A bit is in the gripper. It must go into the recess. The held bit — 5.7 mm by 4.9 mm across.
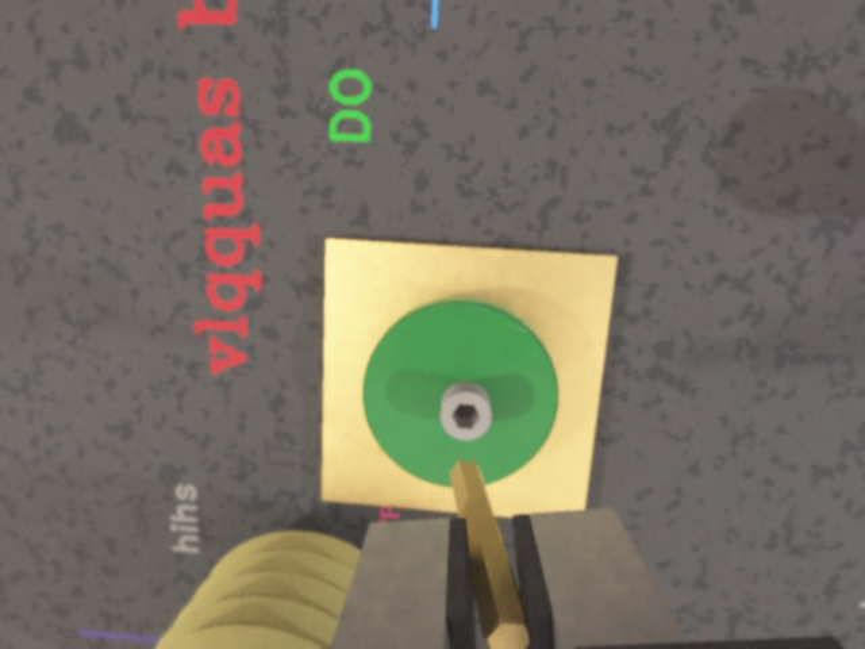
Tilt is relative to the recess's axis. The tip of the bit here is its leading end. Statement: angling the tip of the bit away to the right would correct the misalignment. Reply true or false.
true
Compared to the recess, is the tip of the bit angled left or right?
Left.
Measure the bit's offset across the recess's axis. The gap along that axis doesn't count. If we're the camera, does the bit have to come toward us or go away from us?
toward us
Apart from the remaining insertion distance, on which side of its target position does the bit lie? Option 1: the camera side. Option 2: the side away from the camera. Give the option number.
2
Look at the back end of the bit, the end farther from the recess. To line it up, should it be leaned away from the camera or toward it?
Toward it
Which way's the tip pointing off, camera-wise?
Toward the camera.
